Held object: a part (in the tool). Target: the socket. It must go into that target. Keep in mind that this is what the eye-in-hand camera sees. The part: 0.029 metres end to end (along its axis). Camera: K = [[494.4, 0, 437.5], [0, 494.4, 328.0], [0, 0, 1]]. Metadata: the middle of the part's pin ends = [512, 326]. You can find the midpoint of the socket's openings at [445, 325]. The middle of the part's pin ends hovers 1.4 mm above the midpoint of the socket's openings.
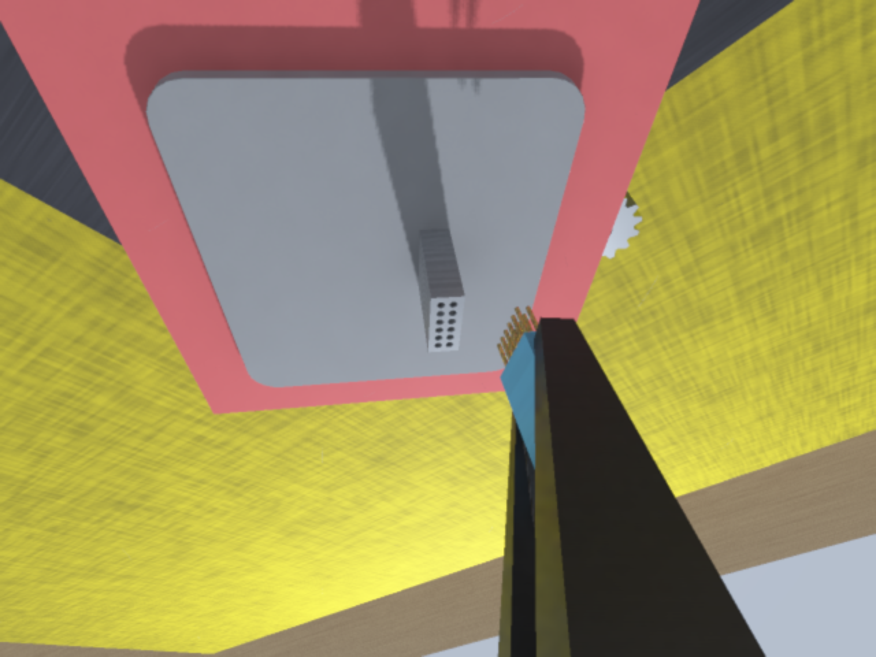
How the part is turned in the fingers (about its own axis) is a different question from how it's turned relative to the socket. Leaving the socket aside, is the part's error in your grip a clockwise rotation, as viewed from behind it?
Yes
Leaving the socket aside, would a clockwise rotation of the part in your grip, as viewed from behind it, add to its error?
Yes
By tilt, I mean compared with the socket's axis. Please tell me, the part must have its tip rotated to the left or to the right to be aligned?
To the right.
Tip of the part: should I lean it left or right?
Right.
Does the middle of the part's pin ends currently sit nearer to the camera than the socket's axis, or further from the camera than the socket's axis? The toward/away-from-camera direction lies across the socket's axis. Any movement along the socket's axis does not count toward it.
Further
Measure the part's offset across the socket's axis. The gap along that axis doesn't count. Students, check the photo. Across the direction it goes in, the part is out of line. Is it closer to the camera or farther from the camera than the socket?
Farther
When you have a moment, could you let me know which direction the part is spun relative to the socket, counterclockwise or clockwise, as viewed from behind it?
Clockwise
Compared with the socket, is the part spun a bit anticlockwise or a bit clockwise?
clockwise
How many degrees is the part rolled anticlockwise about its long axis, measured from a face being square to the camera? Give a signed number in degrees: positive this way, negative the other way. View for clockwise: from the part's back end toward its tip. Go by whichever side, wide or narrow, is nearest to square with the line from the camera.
-31
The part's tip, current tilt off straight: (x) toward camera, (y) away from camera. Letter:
x
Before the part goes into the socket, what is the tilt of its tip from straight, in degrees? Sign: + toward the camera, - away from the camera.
+8°
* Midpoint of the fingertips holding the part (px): [538, 365]
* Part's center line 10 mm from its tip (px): [529, 365]
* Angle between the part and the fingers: 16 degrees
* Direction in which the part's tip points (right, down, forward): [-0.25, -0.79, 0.55]
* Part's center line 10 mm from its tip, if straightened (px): [523, 363]
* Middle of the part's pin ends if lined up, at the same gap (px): [446, 330]
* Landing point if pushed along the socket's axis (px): [511, 321]
